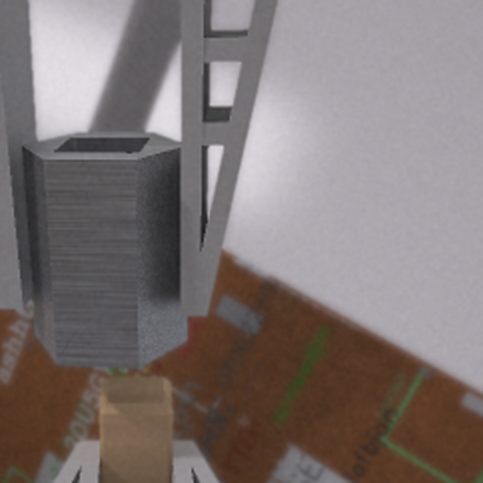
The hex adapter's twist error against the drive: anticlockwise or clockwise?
The twist error is clockwise.
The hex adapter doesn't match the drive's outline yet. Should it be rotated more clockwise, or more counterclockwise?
It should be rotated more counterclockwise.
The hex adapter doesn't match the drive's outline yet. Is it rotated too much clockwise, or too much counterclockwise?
It's rotated too much clockwise.
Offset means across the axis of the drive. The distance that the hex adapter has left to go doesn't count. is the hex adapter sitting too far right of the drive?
no
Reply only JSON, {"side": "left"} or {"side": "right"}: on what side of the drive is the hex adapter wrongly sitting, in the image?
{"side": "left"}
